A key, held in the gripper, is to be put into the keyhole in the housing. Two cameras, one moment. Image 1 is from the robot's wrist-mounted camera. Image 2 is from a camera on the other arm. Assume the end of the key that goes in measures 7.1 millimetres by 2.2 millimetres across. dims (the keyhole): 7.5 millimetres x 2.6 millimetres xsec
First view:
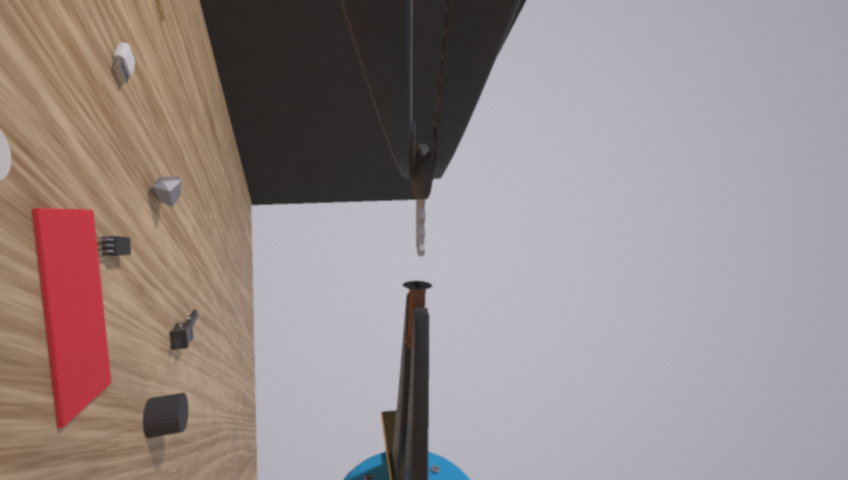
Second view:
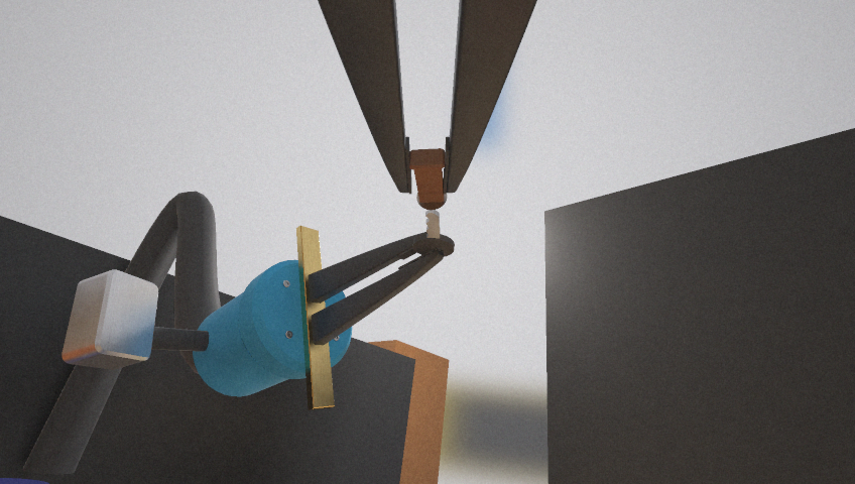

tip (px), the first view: (420, 255)
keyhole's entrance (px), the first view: (417, 285)
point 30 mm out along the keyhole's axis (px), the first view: (419, 216)
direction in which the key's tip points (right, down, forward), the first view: [0.00, 0.97, 0.24]
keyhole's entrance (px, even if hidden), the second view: (431, 196)
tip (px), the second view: (431, 210)
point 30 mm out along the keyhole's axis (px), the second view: (436, 228)
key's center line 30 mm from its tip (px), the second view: (433, 241)
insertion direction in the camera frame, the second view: [-0.08, -0.43, -0.90]
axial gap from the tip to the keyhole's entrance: 14 mm
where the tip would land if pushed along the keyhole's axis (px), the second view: (429, 195)
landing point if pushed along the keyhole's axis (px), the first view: (419, 285)
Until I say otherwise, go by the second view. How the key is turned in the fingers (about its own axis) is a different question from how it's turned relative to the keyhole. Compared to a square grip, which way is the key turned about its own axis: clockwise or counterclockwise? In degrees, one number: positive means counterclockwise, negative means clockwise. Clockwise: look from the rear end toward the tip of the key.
+16.0
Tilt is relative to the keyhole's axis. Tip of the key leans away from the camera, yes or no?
Yes
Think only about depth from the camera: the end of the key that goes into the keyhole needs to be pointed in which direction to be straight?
Toward the camera
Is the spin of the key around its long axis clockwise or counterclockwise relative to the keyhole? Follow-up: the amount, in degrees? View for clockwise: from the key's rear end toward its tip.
counterclockwise, 4.7°
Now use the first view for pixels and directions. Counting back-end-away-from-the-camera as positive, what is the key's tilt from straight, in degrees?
-2.3 degrees
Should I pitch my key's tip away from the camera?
No.
